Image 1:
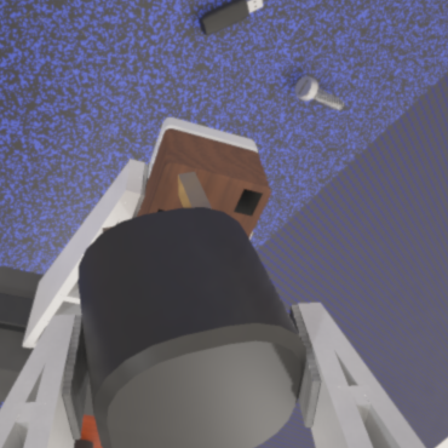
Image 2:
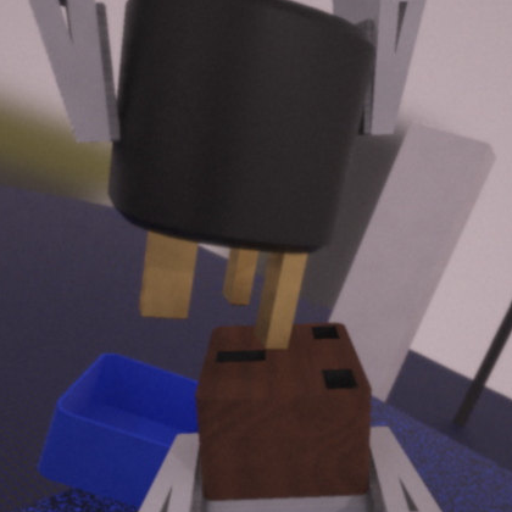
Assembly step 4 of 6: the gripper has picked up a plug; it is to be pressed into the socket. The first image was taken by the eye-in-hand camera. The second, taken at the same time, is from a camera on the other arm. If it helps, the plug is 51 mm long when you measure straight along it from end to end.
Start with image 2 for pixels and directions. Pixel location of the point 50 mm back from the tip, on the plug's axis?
[249, 25]
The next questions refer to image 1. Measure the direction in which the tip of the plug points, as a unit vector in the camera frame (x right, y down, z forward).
[-0.24, -0.59, 0.77]
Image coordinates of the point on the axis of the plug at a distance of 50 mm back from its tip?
[205, 409]
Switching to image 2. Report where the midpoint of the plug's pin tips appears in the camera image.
[202, 317]
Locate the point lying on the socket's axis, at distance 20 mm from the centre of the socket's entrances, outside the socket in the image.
[278, 249]
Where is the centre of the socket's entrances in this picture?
[280, 354]
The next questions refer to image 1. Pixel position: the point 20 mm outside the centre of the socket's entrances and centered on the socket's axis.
[205, 279]
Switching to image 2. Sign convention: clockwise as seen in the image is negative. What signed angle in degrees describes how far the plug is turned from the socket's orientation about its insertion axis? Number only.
19.5
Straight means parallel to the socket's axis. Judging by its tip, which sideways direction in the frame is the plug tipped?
Left
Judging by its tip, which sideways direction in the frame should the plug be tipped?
Right
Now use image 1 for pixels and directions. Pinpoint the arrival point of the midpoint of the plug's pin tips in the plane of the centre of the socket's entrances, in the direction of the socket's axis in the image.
[149, 208]
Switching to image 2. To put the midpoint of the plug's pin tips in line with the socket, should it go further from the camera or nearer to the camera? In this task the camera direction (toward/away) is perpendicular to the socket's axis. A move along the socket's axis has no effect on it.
nearer
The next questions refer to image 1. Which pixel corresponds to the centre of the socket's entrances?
[199, 227]
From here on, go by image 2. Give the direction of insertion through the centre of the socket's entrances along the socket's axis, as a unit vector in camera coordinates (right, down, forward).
[0.02, 0.95, 0.30]
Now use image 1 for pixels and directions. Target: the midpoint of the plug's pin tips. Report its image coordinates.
[149, 224]
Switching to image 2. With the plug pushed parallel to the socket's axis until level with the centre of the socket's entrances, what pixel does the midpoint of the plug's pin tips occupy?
[205, 352]
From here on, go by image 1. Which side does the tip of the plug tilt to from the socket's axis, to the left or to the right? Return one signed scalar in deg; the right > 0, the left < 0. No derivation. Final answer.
-11.7
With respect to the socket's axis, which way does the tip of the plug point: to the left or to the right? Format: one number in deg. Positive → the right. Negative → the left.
-11.7
